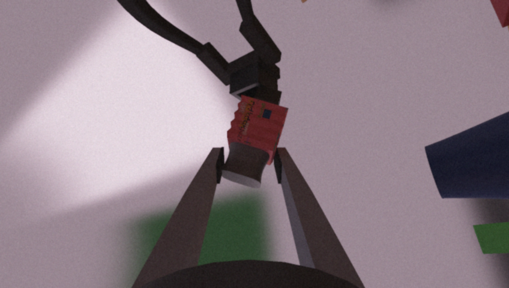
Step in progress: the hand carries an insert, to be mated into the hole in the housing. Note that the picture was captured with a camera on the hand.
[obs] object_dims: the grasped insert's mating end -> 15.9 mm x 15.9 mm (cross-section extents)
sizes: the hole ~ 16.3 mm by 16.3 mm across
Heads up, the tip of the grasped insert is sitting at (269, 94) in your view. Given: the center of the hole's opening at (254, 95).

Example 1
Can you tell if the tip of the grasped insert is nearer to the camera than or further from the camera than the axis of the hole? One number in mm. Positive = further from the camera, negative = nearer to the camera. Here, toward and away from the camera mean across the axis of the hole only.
-5
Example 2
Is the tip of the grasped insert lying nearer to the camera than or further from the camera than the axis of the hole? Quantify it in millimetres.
5 mm nearer
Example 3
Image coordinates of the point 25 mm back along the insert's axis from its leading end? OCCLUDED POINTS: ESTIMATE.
(258, 125)
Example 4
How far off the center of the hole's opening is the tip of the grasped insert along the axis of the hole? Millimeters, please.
3 mm
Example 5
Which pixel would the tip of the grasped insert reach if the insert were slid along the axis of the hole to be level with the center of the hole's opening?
(269, 91)
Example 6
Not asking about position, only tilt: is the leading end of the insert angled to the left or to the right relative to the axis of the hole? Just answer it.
right
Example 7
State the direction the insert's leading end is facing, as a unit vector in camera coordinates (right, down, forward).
[0.30, -0.88, 0.38]
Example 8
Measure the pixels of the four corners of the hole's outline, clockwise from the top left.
(237, 94), (256, 86), (270, 97), (251, 104)
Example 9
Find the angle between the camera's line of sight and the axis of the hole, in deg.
58
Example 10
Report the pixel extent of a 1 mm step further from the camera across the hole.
0.8
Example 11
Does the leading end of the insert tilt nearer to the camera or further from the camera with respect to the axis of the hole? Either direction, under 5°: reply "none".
none
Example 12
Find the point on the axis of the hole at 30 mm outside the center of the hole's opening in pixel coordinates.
(254, 134)
